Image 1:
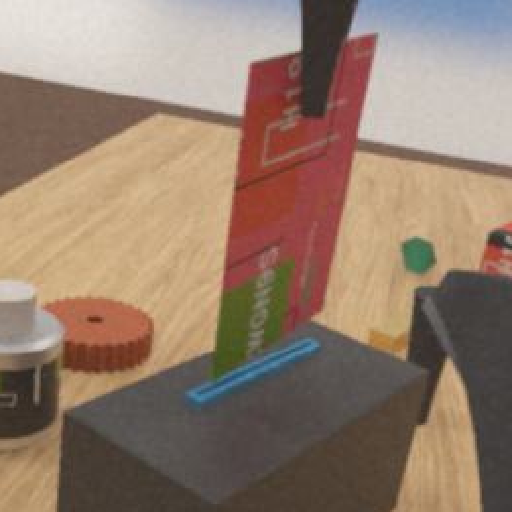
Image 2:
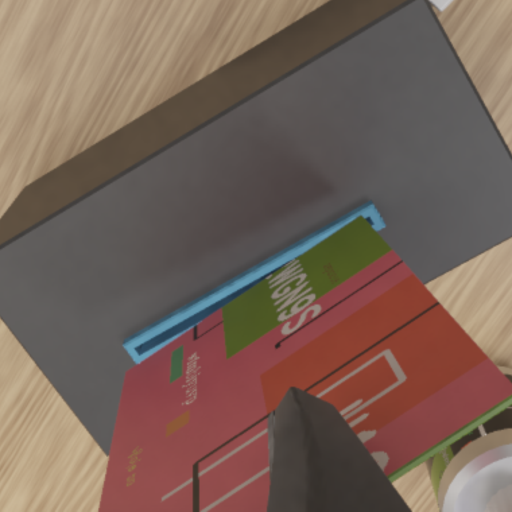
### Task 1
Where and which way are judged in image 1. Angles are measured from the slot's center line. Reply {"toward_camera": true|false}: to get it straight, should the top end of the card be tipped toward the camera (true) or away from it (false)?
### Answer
{"toward_camera": false}
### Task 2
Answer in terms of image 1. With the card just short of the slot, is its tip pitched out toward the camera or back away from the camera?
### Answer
Back away from the camera
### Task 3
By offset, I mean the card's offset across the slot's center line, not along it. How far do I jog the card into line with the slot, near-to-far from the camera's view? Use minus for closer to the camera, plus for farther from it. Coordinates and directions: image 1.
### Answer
+1.4 mm
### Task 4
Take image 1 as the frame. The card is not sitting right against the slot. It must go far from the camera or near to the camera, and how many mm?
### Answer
Far from the camera, by 1.4 mm.
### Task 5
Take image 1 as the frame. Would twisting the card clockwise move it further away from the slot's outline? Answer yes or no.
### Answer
No
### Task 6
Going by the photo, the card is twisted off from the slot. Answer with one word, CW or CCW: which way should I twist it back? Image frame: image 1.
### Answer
CW
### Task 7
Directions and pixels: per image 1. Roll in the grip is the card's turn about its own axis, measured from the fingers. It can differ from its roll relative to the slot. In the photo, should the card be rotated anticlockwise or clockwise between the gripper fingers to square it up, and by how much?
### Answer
It should be rotated 28° anticlockwise between the fingers.
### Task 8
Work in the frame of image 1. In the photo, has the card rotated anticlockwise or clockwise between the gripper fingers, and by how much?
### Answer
It has rotated 28° clockwise between the fingers.
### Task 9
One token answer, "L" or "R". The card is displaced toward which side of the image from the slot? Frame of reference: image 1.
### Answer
R
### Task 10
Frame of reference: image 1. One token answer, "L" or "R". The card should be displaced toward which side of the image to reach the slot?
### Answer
L
